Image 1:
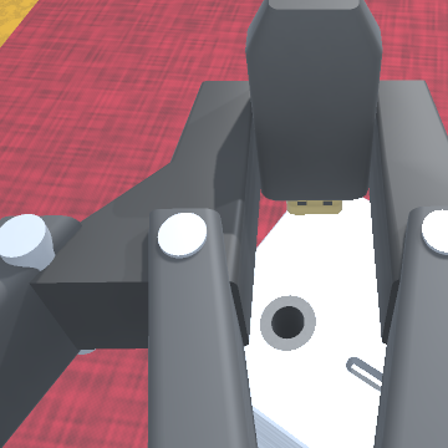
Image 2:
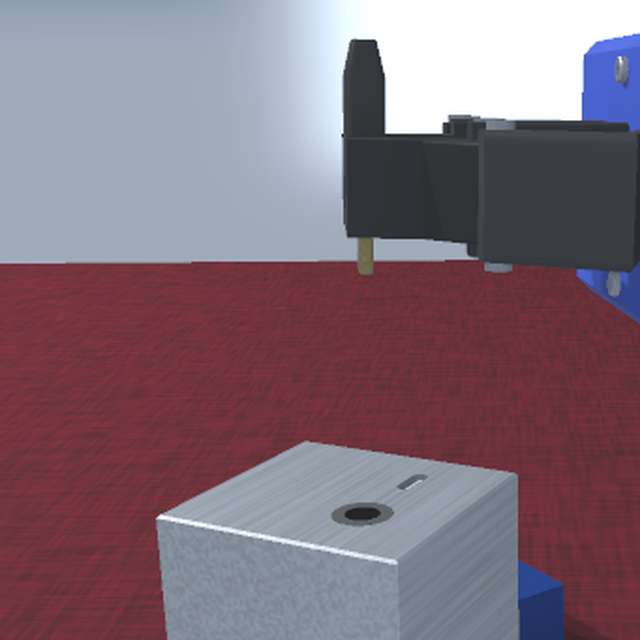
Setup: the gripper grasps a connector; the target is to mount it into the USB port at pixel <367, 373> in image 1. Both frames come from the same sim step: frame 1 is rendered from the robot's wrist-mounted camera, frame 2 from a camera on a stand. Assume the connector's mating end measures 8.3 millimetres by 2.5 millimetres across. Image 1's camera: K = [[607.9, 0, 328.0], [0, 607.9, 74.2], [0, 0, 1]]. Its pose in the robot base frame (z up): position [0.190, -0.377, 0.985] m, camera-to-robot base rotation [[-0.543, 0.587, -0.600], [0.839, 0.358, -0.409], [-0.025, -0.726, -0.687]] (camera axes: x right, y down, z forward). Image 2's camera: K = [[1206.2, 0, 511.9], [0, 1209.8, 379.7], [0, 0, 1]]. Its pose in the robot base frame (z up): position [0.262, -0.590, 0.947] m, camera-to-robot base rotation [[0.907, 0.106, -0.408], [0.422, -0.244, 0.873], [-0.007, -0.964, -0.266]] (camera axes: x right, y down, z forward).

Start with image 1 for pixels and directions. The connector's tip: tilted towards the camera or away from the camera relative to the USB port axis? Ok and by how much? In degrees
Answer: 2 deg away
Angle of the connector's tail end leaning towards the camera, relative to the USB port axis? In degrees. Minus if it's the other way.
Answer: 2
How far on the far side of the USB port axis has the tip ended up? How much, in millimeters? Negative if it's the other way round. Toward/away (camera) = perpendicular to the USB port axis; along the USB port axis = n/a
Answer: 8
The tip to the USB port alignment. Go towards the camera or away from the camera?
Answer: towards
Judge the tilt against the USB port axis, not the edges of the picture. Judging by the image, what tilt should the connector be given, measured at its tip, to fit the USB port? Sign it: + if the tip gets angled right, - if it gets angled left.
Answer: 2°
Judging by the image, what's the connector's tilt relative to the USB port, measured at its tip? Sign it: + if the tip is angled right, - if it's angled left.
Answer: -2°
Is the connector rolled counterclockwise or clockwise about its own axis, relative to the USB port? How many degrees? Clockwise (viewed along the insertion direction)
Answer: 34 deg counterclockwise
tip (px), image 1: [314, 208]
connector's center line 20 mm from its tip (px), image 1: [314, 120]
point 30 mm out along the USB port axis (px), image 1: [371, 298]
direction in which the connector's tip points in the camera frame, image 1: [-0.01, 0.71, 0.71]
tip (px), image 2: [365, 271]
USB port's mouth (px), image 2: [412, 481]
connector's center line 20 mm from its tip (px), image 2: [364, 157]
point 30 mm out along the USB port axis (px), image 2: [407, 331]
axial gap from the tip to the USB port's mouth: 43 mm
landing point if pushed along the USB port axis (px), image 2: [374, 499]
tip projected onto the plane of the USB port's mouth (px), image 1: [323, 333]
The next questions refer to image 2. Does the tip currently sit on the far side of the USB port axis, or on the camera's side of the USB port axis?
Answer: camera's side
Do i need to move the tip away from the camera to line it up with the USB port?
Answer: yes
